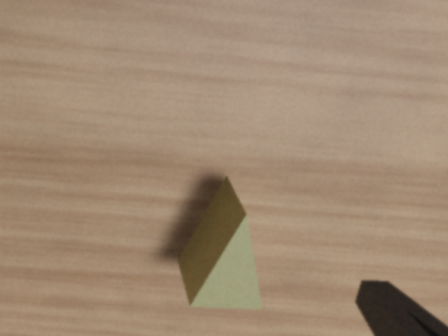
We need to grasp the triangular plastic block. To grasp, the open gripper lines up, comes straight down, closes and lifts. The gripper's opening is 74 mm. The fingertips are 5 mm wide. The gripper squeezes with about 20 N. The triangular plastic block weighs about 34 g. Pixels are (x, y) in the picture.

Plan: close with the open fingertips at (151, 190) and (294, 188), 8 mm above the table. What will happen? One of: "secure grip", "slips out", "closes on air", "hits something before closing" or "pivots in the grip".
secure grip
